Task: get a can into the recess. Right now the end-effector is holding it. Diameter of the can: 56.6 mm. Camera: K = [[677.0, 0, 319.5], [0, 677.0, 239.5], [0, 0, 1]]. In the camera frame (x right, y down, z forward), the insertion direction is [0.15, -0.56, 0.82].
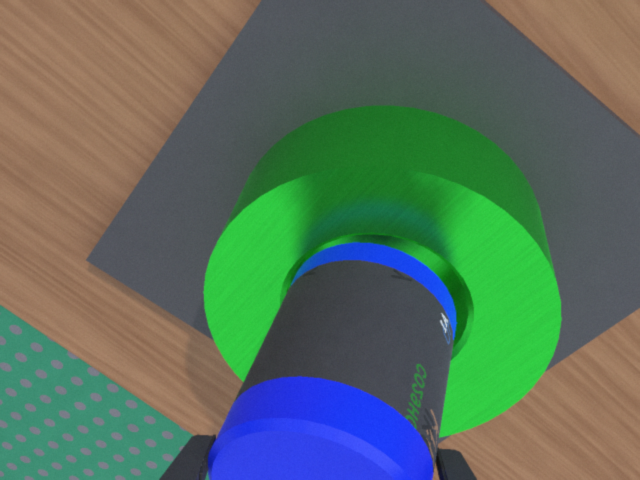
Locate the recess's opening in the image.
(374, 313)
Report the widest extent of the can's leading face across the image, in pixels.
156
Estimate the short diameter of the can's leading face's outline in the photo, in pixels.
117
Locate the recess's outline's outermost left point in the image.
(284, 301)
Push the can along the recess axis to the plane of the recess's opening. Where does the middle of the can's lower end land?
(373, 297)
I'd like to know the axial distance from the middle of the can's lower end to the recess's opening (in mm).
6.0
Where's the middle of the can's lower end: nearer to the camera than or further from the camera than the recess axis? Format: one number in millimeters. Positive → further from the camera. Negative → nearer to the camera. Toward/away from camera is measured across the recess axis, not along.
-7.0
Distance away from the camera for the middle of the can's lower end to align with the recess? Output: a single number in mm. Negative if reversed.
7.0
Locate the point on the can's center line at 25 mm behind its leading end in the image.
(355, 360)
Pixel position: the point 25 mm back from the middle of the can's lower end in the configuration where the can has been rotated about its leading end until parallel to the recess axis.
(365, 361)
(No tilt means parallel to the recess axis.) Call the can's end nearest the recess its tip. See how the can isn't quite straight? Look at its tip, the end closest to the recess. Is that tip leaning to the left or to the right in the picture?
Right
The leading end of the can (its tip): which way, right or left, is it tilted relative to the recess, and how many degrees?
Right, 7°
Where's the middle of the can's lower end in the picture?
(371, 309)
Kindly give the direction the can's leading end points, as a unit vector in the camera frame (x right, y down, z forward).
[0.26, -0.55, 0.79]
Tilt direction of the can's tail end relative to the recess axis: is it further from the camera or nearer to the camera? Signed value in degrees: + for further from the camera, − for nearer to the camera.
1
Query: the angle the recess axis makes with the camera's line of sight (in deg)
40
